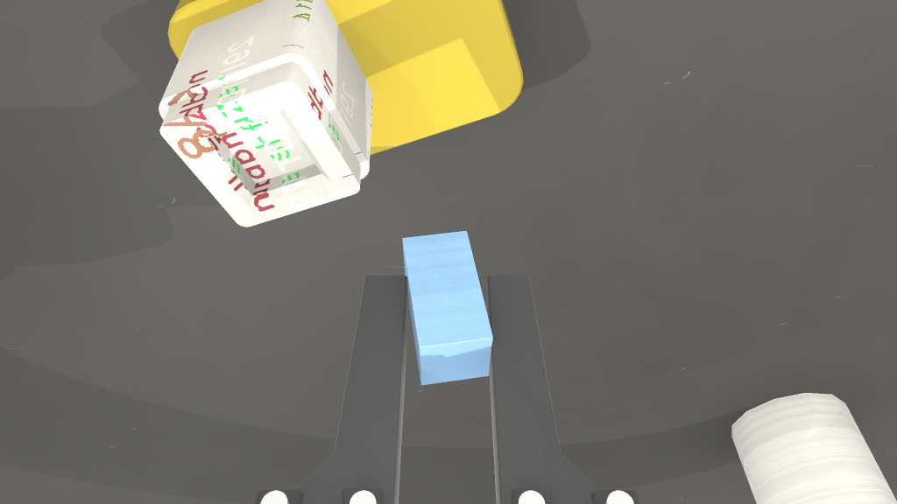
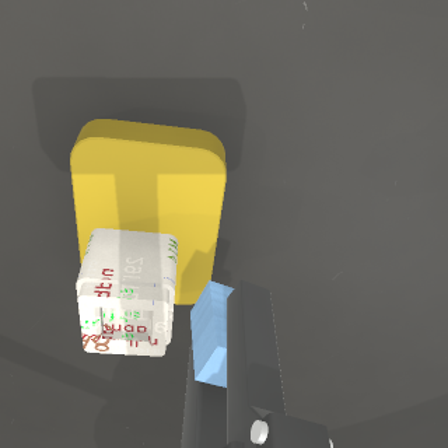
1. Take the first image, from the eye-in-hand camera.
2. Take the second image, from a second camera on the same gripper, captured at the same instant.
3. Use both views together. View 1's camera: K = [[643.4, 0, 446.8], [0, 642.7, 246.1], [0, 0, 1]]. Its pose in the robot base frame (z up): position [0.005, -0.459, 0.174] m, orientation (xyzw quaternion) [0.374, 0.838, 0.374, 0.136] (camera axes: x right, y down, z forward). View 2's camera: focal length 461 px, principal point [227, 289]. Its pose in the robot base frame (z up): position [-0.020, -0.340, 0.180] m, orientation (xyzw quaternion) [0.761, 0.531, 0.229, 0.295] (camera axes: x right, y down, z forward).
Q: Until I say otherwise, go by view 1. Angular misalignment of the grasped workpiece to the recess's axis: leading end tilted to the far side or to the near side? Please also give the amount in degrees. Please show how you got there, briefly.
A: Leading end at [434, 255]
30 mm back along its center line: [455, 358]
If it were straight, that would be at [440, 358]
The difference has a component of 0.8 px to the far side
At about 2.69 px/mm, that's 0.8 / 2.69 = 0.3 mm
Its rear end leans asin(0.3 / 30) = 1° that way, so its leading end points to the near side
Final answer: near side, 1 degree
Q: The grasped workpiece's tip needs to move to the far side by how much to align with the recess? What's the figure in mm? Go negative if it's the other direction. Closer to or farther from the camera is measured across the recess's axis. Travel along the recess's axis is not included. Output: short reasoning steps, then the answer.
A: View 1: leading end at [434, 255], recess at [265, 161]
View 2: leading end at [219, 302], recess at [124, 328]
Let g be the gap along the axis, d the offset away from view 1's camera, and s the offset to the right in view 1
s ≈ 41.3 mm
In view 1 it looks 12.5 mm out along the axis: 0.65 g + 0.74 d - 0.16 s = 12.5
In view 2 it looks 30.7 mm across the axis (right is positive): 0.93 d + 0.37 s = 30.7
Solving: g = 10.5 mm, d = 16.6 mm
Final answer: -16.6
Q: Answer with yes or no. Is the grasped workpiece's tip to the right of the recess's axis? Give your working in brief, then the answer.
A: Leading end at [434, 255], recess at [265, 161]
Gap along the axis ≈ 10.1 mm
Pushed straight in, it lands at [433, 226]
Its miss has a component of 172.0 px right
Scale that way ≈ 4.16 px/mm
Offset = 172.0 / 4.16 = 41.3 mm
Final answer: yes
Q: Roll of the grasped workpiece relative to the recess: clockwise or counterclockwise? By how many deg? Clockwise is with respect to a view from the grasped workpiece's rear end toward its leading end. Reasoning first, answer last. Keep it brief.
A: Across its leading end, its midline runs from [403, 258] to [465, 251]
Matched to the recess, that would run from [406, 265] to [464, 244]
So it's rolled about 20° clockwise
Final answer: clockwise, 20 degrees
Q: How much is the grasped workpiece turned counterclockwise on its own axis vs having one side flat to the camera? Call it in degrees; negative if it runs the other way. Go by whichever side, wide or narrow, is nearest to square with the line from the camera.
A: -7
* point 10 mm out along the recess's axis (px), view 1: [258, 190]
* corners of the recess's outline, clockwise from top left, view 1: [205, 143], [280, 117], [321, 178], [251, 200]
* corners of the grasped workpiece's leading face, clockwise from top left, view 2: [209, 279], [249, 293], [228, 323], [190, 312]
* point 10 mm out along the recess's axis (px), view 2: [121, 347]
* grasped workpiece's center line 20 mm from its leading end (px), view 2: [225, 343]
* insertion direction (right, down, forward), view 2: [-0.04, -0.69, 0.72]
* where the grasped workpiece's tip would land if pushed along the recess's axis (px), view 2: [218, 283]
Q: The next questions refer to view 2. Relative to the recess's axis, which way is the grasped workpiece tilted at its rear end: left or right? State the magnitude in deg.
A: right, 4 degrees
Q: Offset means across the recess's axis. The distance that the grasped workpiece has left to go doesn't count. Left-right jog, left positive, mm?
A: 34.3 mm
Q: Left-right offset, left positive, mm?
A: -34.3 mm
